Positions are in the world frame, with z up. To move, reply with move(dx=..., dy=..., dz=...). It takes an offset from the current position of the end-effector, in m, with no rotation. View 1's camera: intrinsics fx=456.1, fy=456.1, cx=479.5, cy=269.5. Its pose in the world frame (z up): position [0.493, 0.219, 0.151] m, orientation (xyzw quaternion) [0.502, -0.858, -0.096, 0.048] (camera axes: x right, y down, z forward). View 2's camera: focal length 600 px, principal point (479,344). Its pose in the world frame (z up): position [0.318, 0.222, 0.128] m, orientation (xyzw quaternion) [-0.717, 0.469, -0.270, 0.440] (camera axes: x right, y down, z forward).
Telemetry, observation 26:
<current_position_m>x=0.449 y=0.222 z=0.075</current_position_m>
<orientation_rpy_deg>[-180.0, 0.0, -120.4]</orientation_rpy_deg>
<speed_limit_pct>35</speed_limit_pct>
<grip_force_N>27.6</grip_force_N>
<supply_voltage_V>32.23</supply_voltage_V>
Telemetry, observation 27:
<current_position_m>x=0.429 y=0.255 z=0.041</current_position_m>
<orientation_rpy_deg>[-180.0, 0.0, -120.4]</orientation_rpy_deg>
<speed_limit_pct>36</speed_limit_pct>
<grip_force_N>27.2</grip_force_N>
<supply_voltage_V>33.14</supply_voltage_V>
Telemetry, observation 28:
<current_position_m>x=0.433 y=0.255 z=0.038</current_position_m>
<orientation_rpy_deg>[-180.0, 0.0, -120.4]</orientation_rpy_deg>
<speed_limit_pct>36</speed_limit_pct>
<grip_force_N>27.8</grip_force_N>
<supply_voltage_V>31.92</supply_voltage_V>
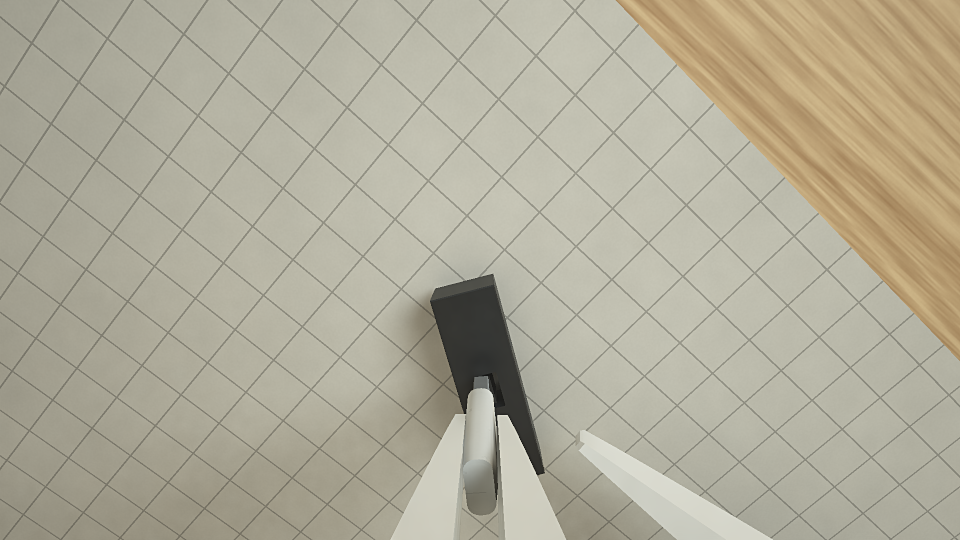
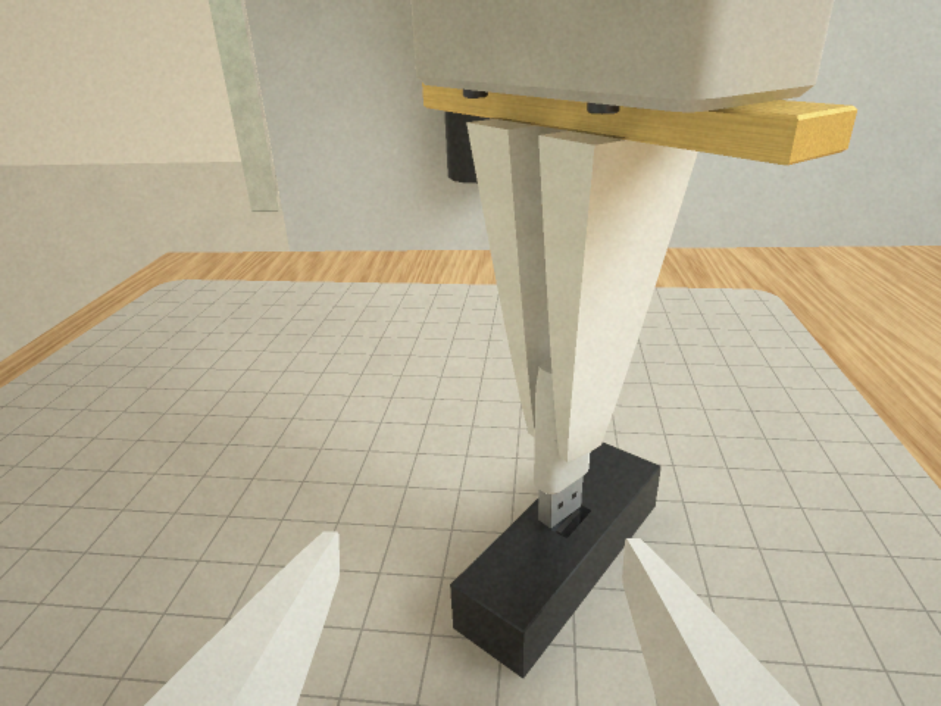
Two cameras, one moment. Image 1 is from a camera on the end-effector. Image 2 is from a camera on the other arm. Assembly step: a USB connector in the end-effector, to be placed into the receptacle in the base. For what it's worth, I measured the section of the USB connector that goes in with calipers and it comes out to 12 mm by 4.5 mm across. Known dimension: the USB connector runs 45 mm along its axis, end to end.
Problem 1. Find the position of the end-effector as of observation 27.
x=0.429 y=0.255 z=0.041
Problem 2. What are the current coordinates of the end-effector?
x=0.433 y=0.255 z=0.038
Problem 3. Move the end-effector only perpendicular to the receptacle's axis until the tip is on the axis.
move(dx=-0.001, dy=-0.004, dz=0.000)
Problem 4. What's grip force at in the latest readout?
27.8 N
